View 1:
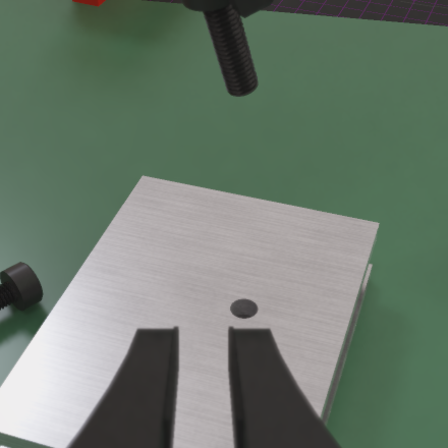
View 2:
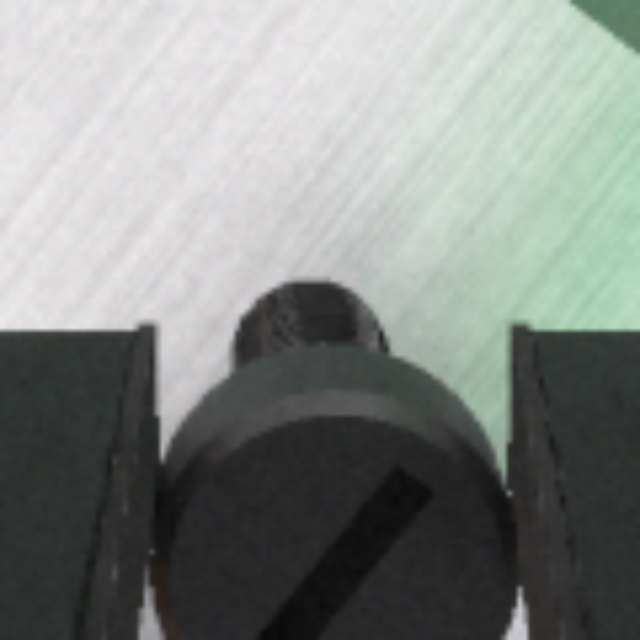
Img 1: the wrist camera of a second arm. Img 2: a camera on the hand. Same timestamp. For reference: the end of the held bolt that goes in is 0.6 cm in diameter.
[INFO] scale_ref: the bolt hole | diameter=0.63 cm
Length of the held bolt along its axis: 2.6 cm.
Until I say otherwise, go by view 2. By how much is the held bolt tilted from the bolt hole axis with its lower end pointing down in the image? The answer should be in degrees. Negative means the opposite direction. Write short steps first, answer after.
Lower end at [309, 351]
20 mm back along its center line: [329, 514]
If it were straight, that would be at [305, 340]
The difference has a component of 174.2 px down in the image
At about 31.26 px/mm, that's 174.2 / 31.26 = 5.6 mm
Its rear end leans asin(5.6 / 20) = 16° that way, so its lower end points up in the image
Final answer: -16

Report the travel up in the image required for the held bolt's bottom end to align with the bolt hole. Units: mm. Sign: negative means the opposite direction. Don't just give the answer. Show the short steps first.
Lower end at [309, 351], bolt hole at [315, 338]
Gap along the axis ≈ 57.0 mm
Pushed straight in, it lands at [317, 368]
Its miss has a component of 30.5 px down in the image
Scale that way ≈ 18.22 px/mm
Offset = 30.5 / 18.22 = 1.7 mm
Final answer: 1.7

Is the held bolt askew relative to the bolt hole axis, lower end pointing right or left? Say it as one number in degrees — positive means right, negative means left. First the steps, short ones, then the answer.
Lower end at [309, 351]
20 mm back along its center line: [329, 514]
If it were straight, that would be at [305, 340]
The difference has a component of 24.0 px right
At about 31.13 px/mm, that's 24.0 / 31.13 = 0.8 mm
Its rear end leans asin(0.8 / 20) = 2° that way, so its lower end points left
Final answer: -2

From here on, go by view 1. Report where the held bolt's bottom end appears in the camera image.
[242, 86]

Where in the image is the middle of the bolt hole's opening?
[244, 308]

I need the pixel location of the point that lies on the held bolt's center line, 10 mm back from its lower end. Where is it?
[229, 41]

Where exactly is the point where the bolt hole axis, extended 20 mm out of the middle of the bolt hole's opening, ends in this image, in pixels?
[246, 241]

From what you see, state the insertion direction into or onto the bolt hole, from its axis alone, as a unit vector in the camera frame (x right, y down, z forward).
[0.01, 0.74, 0.68]

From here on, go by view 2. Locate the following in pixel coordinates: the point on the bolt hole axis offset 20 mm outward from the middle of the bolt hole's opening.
[313, 329]

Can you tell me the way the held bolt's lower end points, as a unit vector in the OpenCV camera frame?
[-0.04, -0.20, 0.98]

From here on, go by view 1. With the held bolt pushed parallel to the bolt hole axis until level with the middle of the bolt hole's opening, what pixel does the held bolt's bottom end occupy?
[237, 310]

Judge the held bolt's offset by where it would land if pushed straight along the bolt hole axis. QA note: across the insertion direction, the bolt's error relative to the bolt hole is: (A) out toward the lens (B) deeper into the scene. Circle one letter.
A
